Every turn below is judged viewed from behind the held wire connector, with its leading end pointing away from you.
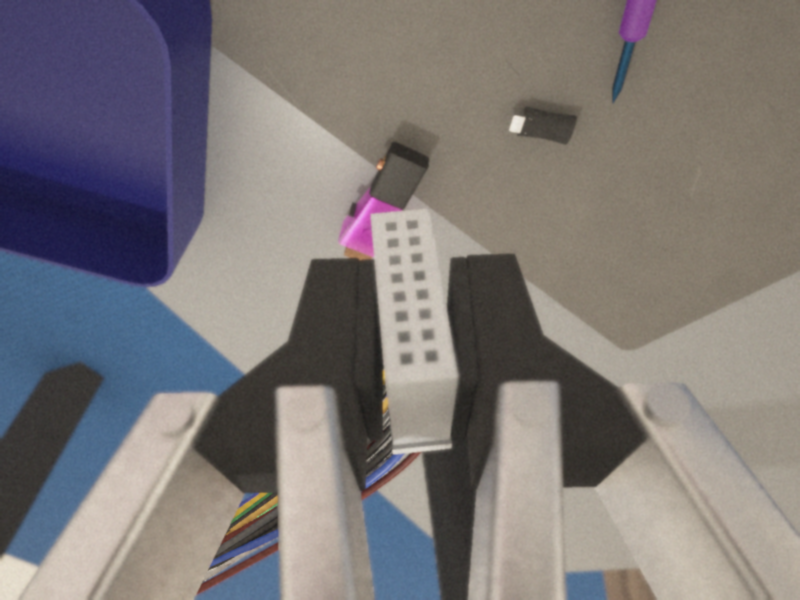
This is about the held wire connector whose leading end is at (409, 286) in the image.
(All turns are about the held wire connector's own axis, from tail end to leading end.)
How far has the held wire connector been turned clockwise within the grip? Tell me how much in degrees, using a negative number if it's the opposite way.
5
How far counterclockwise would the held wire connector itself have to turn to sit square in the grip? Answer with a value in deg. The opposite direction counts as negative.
5
